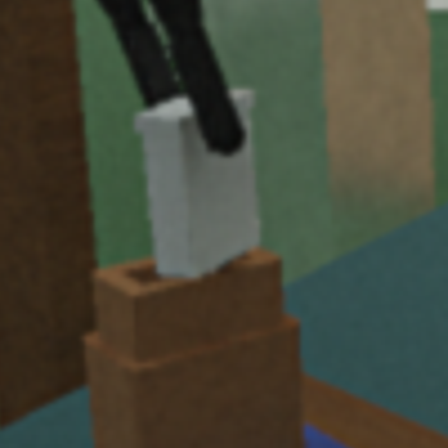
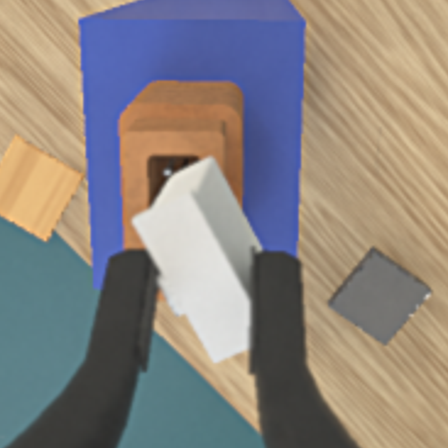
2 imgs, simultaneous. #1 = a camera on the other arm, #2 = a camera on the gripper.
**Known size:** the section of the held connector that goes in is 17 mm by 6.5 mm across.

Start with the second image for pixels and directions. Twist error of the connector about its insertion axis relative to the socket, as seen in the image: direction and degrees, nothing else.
counterclockwise 28°
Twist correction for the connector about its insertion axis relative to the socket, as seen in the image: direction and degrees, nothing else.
clockwise 28°
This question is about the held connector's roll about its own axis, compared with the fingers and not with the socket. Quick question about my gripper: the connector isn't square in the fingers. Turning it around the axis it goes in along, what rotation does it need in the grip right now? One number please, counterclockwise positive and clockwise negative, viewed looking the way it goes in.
-28°
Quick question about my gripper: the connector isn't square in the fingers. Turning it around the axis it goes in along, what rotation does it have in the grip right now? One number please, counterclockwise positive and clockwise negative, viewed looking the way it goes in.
28°
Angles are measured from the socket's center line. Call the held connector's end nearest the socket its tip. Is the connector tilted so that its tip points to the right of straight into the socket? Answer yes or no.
yes
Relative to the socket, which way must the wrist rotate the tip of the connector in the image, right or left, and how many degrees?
Left, 3 degrees
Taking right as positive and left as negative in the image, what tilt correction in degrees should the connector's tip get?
-3°
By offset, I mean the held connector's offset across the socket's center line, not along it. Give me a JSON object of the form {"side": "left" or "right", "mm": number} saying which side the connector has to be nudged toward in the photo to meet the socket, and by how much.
{"side": "left", "mm": 6.1}
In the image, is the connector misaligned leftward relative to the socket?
No
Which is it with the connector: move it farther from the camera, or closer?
Move it farther from the camera, 1.7 mm.
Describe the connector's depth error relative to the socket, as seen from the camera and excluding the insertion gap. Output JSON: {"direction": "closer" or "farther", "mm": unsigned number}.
{"direction": "closer", "mm": 1.7}
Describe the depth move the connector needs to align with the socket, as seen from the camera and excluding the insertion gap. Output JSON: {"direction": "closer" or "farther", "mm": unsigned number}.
{"direction": "farther", "mm": 1.7}
